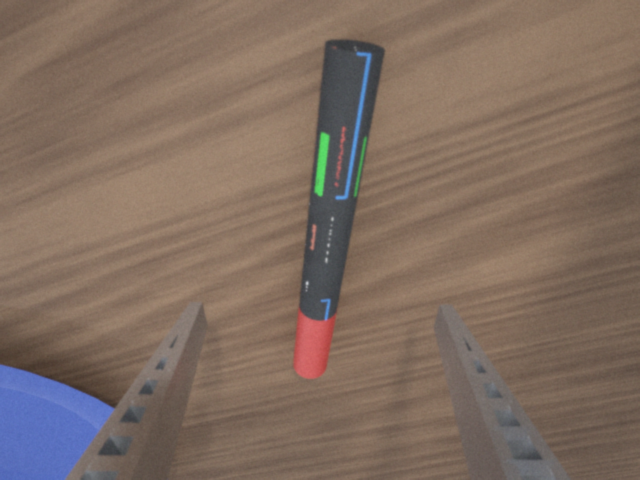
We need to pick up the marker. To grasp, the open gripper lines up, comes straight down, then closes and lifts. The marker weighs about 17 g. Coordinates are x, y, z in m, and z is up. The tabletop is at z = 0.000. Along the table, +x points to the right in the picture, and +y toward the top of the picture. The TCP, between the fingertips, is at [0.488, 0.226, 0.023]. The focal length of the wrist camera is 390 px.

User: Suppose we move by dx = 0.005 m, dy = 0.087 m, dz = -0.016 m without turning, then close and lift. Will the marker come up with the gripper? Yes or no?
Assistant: Yes

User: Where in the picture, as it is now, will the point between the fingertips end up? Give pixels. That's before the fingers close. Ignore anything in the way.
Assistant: [341, 50]

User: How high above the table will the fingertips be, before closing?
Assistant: 0.008 m

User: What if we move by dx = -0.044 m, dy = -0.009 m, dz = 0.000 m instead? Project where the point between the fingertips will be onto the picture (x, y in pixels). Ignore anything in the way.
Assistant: [207, 331]

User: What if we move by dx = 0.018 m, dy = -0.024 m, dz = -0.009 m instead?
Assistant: [362, 338]

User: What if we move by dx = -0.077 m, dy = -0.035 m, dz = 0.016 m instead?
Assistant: [124, 404]

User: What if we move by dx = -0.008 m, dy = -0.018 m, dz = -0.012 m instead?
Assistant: [300, 322]

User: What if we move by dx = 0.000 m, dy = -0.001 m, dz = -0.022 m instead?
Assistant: [321, 277]
